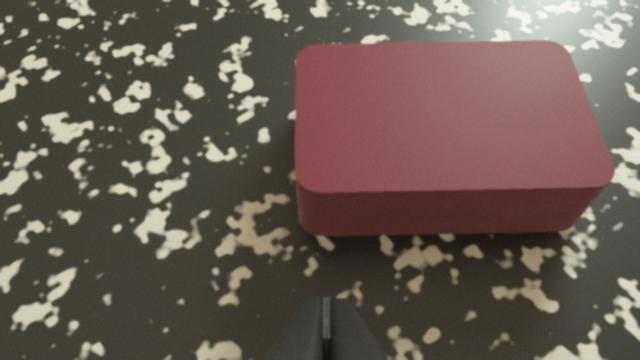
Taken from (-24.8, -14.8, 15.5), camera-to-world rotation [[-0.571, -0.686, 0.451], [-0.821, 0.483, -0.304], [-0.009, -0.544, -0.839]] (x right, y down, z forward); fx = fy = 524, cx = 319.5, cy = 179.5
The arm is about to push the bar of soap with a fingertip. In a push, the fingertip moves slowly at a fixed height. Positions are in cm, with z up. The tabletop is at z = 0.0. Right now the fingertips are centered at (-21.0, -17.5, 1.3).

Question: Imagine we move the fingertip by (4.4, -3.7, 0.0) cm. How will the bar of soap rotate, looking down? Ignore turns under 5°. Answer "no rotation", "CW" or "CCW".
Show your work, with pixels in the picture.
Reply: The push goes from (326, 319) to (339, 150).
In the picture, it goes mostly up.
The center of mass is at (435, 135).
The push's line passes left of the center of mass.
Pushing up, left of the center of mass, turns it clockwise.
Answer: CW
